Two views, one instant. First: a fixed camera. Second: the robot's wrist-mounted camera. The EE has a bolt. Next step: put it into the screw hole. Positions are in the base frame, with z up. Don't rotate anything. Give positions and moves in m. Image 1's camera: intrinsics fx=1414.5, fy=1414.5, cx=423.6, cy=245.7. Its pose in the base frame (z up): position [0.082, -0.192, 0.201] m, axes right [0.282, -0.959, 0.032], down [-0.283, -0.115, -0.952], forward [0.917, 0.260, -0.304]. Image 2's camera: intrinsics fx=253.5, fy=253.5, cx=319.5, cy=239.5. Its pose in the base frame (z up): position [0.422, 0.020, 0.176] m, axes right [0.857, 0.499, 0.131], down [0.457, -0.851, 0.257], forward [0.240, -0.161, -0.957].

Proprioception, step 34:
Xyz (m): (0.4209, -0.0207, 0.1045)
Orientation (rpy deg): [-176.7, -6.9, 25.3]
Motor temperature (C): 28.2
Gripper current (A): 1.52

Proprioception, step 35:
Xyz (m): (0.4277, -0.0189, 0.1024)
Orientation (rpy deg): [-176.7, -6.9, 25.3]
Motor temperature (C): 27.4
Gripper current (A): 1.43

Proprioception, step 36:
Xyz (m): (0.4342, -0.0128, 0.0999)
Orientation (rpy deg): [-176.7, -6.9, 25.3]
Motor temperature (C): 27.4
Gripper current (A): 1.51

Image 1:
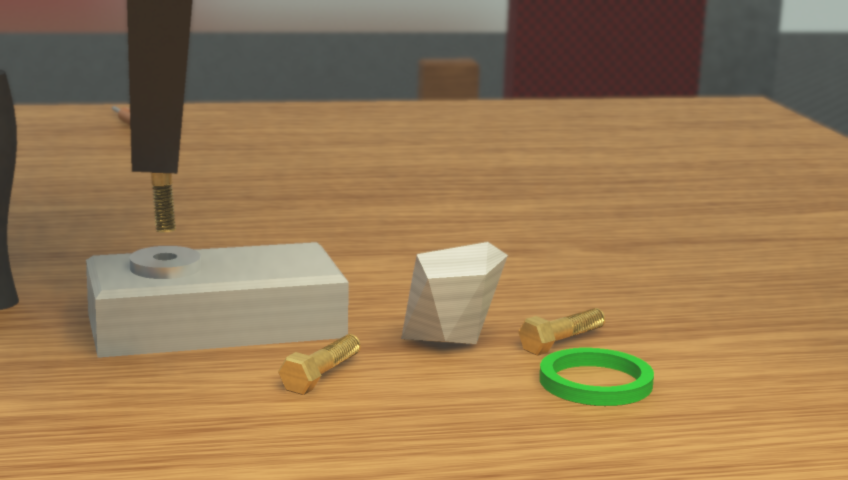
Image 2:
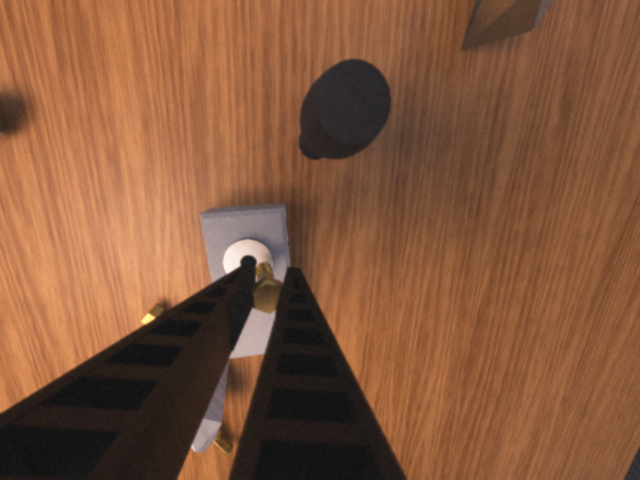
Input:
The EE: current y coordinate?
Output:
-0.0128 m

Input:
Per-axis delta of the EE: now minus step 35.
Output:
(0.0065, 0.0061, -0.0025)

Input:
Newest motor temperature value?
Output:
27.4 C

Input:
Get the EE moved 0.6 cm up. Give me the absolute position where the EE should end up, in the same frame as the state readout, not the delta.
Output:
(0.4342, -0.0128, 0.1059)
